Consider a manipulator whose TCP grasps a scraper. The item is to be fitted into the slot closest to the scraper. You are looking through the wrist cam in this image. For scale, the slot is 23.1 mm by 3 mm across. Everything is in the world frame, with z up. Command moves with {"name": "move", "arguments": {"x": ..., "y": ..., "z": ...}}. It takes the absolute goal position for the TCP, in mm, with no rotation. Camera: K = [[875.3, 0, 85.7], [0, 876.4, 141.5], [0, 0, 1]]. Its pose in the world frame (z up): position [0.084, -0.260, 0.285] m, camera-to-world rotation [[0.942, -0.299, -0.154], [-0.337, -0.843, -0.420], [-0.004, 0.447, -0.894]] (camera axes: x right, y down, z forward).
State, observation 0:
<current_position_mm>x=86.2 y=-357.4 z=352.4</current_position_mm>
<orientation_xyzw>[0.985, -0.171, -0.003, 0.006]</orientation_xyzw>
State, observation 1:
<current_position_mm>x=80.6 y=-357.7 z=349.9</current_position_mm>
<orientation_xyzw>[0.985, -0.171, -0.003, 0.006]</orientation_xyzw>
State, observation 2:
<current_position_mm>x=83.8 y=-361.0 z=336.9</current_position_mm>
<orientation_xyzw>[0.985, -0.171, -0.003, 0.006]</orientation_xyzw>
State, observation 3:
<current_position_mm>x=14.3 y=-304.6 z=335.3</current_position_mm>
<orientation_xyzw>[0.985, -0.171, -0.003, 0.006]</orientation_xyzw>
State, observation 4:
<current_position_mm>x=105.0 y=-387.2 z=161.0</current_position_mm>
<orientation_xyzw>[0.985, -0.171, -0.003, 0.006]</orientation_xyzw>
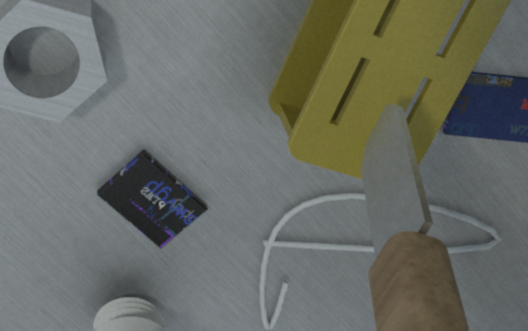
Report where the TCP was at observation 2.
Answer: x=83.8 y=-361.0 z=336.9

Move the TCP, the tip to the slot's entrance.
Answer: {"name": "move", "arguments": {"x": 104.0, "y": -389.8, "z": 132.8}}
